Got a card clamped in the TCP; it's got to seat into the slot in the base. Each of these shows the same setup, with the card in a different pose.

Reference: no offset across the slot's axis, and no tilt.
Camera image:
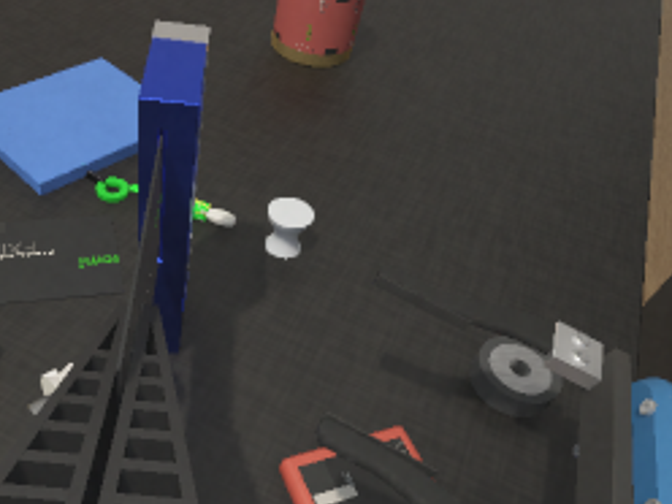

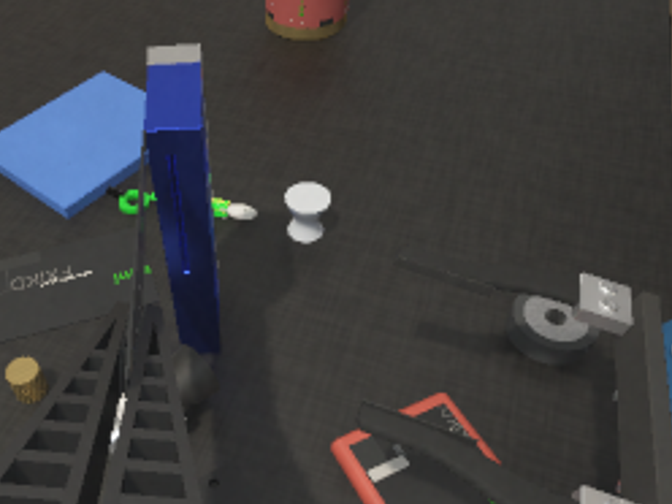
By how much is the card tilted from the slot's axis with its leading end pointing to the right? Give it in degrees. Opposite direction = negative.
0
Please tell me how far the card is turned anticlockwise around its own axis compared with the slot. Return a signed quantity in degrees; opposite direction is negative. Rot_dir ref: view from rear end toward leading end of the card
-9
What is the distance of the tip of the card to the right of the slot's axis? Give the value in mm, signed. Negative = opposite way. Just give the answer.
-12.2
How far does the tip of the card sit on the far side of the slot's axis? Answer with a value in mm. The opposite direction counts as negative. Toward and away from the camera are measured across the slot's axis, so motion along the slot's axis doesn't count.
-12.8
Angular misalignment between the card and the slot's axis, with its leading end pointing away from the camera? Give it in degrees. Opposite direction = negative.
0
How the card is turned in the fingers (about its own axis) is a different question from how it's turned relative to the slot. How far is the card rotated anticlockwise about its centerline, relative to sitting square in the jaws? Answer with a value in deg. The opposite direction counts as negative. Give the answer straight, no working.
0
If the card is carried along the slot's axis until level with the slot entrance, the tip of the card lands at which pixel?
[144, 189]
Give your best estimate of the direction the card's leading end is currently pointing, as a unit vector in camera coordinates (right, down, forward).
[-0.03, -0.78, 0.62]

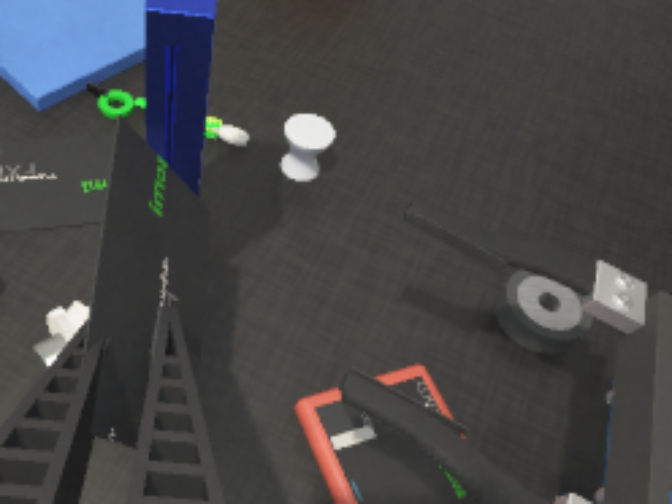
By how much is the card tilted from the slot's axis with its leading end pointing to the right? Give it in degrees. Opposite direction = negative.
-1
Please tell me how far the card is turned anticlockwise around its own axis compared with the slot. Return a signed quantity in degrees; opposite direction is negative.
31
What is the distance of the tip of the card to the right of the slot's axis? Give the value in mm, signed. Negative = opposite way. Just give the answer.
1.6
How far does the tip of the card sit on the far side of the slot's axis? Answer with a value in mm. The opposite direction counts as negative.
9.3
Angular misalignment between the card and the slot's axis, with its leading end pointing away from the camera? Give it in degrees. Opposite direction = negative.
-11
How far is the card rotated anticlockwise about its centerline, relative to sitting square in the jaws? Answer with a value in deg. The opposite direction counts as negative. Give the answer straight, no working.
31
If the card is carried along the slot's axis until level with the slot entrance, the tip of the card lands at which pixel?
[171, 151]
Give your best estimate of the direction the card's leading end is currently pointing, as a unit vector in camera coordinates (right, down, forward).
[0.06, -0.93, 0.37]

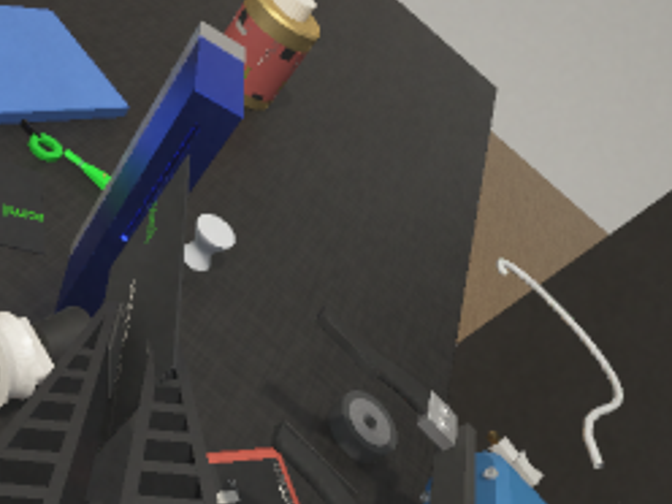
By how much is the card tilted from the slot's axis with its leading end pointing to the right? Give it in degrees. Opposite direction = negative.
-1
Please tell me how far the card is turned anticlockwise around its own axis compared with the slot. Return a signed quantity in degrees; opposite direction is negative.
-1
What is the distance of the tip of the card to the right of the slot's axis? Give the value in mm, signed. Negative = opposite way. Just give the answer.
-2.0
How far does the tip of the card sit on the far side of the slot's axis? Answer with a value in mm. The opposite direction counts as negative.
4.4
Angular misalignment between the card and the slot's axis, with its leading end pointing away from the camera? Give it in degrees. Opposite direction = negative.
3
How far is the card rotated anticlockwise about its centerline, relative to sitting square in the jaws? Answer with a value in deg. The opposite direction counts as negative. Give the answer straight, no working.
-27
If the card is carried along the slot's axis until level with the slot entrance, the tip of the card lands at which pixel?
[150, 196]
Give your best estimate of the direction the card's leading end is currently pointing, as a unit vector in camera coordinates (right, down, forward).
[0.00, -0.70, 0.71]
